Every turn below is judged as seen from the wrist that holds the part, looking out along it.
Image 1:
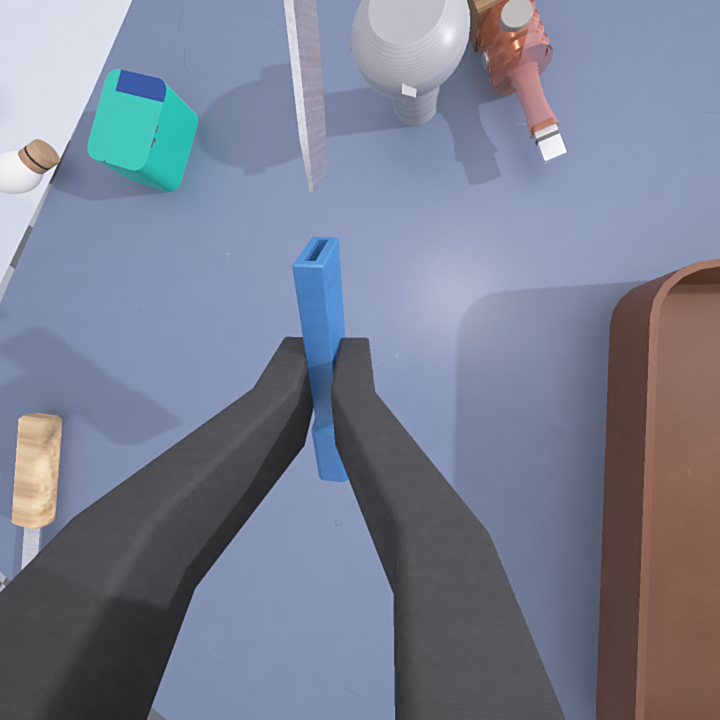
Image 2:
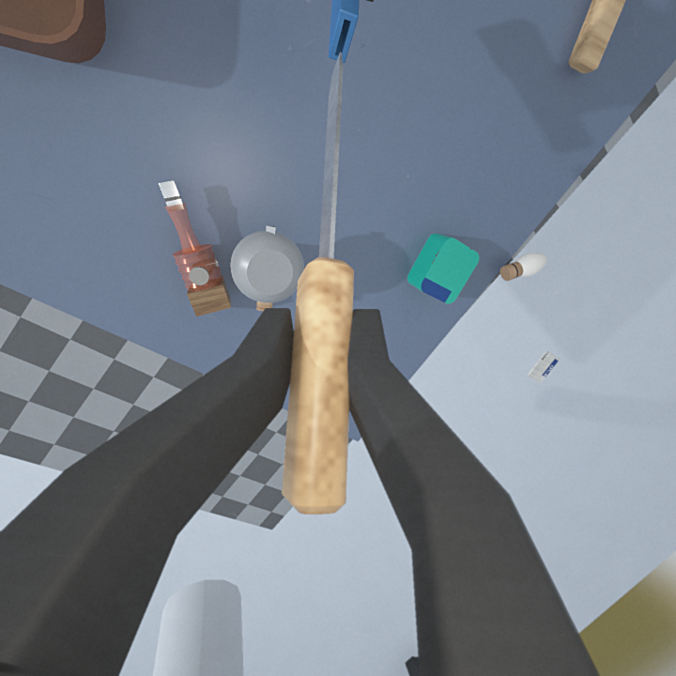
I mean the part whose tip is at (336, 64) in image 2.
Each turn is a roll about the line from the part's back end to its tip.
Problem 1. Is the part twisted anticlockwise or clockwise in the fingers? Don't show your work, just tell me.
Clockwise

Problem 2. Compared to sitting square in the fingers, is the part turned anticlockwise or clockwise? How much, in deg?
25° clockwise
